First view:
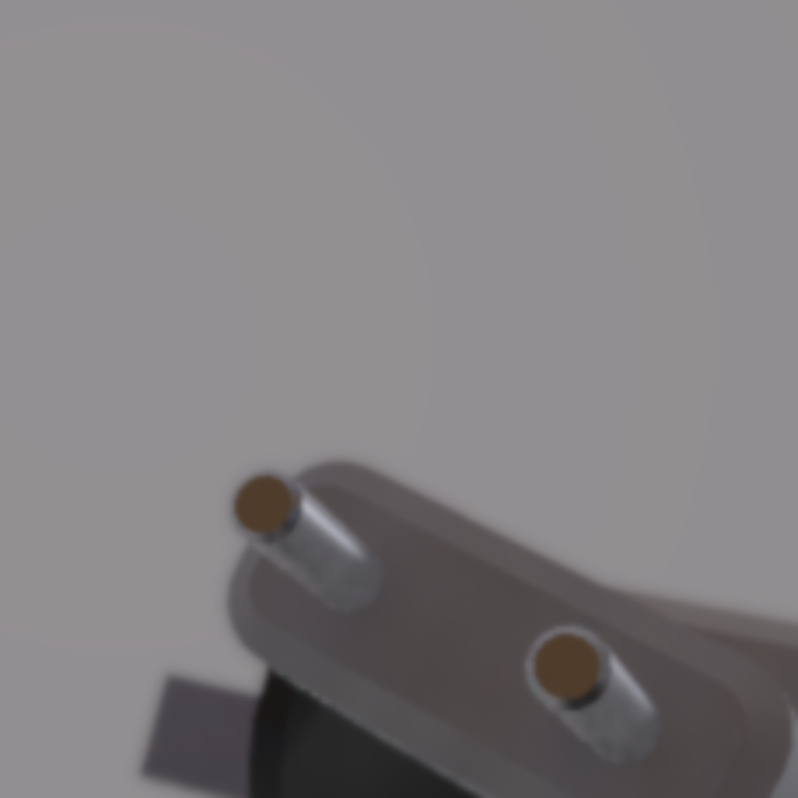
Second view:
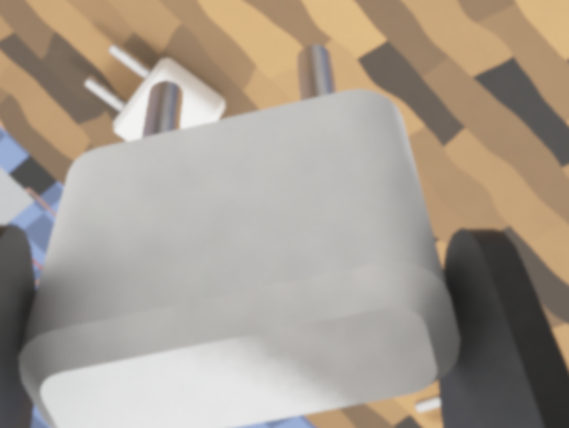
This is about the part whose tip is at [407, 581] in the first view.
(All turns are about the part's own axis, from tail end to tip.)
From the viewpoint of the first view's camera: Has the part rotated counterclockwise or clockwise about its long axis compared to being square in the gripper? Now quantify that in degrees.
16.1° clockwise
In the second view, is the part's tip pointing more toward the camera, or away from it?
Away
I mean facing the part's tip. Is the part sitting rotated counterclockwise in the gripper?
No
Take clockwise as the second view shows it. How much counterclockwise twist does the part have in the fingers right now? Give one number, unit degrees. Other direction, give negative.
16.1
